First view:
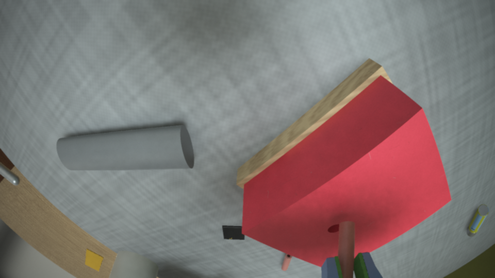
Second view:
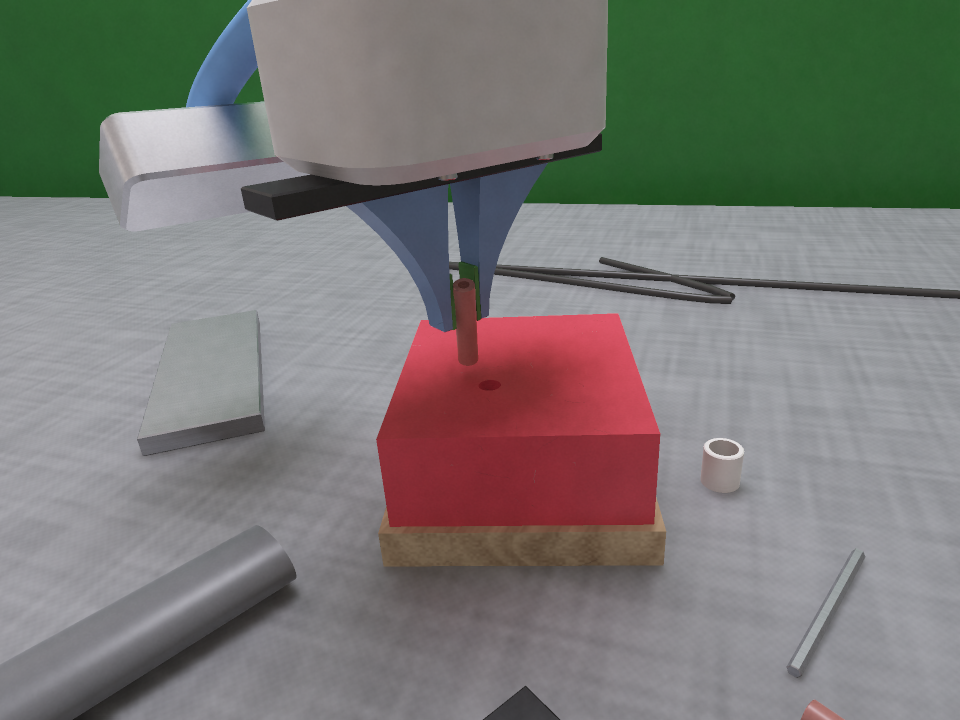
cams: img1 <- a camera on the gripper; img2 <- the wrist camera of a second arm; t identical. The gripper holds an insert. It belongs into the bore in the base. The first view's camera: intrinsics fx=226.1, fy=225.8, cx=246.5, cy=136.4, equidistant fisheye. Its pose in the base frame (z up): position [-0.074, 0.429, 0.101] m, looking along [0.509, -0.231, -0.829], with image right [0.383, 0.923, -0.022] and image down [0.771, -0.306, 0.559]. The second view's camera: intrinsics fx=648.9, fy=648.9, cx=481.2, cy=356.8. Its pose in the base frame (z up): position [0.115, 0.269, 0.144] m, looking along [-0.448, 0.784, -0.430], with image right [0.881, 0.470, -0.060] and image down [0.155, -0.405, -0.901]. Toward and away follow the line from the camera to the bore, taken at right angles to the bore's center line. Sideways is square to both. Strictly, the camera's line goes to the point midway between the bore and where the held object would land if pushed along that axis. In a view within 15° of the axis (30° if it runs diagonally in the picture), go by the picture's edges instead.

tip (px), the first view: (347, 224)
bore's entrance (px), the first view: (335, 228)
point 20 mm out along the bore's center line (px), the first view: (344, 265)
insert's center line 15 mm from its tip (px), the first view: (345, 258)
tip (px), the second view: (468, 358)
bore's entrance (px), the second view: (489, 385)
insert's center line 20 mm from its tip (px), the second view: (465, 313)
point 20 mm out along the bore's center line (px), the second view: (486, 328)
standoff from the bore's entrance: 5.5 mm
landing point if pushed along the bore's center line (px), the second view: (469, 373)
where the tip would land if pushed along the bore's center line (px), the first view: (343, 213)
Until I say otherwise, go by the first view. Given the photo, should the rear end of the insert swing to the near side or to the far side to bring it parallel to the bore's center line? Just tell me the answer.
near side
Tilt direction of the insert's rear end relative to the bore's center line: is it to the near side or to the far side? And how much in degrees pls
10° to the far side
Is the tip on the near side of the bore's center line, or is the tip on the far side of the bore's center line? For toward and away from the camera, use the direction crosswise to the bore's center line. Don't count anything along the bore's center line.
near side
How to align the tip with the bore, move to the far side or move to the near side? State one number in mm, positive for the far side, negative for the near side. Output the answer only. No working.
+10.1
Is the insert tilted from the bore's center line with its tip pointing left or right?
right
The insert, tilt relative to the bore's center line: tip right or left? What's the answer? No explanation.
right
